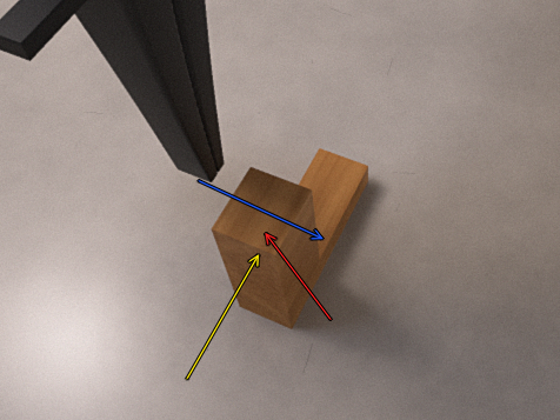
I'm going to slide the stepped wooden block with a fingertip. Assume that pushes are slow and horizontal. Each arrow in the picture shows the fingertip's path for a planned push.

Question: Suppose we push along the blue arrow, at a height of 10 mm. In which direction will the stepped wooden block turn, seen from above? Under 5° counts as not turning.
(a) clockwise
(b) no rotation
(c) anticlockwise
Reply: a

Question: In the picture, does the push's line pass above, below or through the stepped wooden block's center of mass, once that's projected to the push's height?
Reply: Above it

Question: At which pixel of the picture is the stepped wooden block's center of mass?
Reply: [286, 240]

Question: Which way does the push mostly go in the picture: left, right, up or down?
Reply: right
